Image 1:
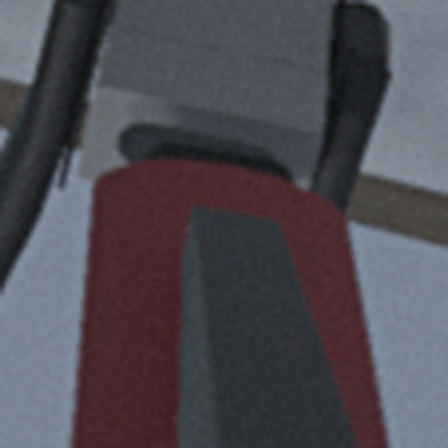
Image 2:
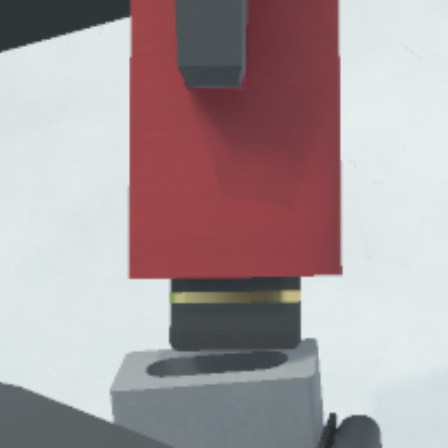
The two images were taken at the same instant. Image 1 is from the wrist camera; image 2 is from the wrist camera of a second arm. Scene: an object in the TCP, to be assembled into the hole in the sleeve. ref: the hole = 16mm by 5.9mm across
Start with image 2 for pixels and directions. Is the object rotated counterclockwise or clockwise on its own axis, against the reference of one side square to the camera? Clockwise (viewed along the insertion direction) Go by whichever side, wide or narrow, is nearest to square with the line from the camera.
Clockwise

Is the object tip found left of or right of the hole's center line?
Right

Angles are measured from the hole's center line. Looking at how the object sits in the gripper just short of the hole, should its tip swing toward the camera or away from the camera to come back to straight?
Its tip should swing 16° away from the camera.

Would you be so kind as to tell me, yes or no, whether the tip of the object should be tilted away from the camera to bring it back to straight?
Yes

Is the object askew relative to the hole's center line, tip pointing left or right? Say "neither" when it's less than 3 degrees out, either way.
Left

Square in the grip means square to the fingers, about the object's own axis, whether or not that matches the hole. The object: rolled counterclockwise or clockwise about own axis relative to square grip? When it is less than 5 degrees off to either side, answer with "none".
none
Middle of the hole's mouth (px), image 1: [198, 156]
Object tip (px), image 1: [218, 171]
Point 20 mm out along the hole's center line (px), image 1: [175, 307]
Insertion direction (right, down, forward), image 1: [0.11, -0.53, 0.84]
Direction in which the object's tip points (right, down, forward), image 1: [0.00, -0.28, 0.96]
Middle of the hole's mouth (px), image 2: [217, 363]
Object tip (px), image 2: [235, 349]
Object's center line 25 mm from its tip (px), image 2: [235, 126]
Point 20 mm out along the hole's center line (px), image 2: [200, 190]
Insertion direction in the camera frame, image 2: [0.07, 0.98, 0.17]
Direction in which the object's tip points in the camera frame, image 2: [0.02, 0.99, -0.12]
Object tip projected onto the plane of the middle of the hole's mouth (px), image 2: [236, 362]
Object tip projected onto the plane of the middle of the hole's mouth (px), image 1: [220, 160]
